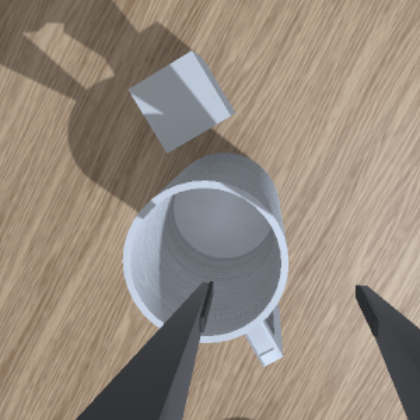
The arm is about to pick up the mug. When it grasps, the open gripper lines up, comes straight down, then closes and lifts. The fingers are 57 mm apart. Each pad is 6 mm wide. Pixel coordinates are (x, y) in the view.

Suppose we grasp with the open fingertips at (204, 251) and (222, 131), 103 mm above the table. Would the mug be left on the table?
Yes
